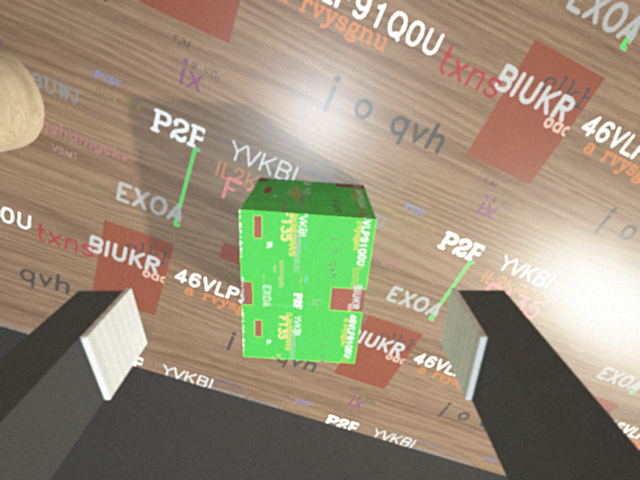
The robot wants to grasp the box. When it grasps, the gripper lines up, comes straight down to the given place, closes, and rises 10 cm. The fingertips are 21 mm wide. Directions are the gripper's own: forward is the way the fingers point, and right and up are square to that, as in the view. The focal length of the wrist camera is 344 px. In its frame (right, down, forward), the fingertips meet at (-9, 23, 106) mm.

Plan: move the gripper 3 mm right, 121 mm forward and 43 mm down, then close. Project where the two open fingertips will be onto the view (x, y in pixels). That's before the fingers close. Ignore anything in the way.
(245, 254) and (383, 253)

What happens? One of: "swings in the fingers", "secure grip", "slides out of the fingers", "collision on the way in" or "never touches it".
secure grip

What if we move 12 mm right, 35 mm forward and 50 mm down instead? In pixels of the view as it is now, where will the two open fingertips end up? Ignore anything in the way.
(227, 354) and (431, 354)

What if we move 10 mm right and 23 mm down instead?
(186, 371) and (466, 372)

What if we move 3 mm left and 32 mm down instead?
(151, 389) and (422, 389)

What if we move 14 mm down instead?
(150, 351) and (438, 351)

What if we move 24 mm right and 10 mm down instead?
(221, 341) and (516, 341)

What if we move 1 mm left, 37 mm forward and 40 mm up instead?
(160, 160) and (424, 159)

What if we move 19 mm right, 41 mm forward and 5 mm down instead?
(235, 264) and (459, 263)

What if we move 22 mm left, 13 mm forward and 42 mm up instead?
(54, 173) and (377, 171)
